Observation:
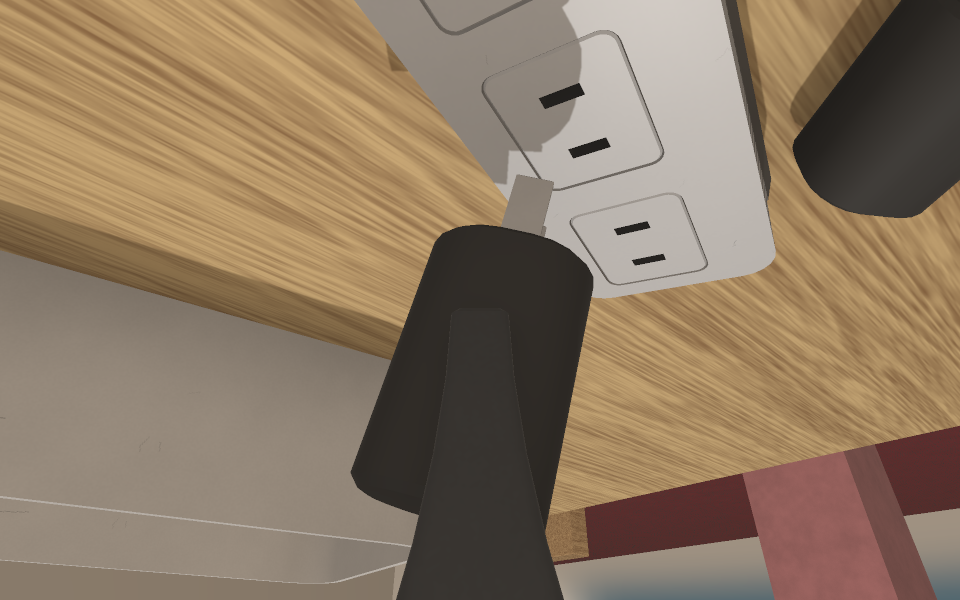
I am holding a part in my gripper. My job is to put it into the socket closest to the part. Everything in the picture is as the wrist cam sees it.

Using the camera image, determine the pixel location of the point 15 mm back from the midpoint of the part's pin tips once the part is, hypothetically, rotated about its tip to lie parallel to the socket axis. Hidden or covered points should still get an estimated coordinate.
(525, 274)
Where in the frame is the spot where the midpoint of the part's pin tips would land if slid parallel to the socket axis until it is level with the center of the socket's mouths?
(538, 149)
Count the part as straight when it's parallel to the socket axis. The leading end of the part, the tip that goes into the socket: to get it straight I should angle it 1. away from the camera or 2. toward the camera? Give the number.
1
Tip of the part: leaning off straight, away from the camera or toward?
Toward
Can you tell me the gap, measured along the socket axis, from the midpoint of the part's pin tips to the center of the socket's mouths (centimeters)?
1.3 cm
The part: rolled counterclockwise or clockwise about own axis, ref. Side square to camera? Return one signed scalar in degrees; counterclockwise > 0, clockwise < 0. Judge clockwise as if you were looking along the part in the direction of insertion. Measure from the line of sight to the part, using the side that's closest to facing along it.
5
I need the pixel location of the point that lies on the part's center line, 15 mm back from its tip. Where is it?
(512, 274)
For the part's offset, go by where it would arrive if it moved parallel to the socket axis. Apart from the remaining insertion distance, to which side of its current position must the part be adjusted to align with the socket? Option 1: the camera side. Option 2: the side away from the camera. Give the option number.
1
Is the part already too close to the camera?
No
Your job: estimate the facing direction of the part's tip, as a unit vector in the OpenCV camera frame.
[0.26, -0.86, 0.44]
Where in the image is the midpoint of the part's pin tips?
(532, 203)
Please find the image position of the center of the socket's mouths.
(576, 123)
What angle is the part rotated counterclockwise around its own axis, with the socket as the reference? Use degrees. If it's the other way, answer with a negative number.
-31
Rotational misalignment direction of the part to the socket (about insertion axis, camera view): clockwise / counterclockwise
clockwise
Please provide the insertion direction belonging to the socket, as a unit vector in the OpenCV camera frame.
[0.13, -0.86, 0.50]
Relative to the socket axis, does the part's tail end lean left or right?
Left
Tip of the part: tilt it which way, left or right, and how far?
8° to the left
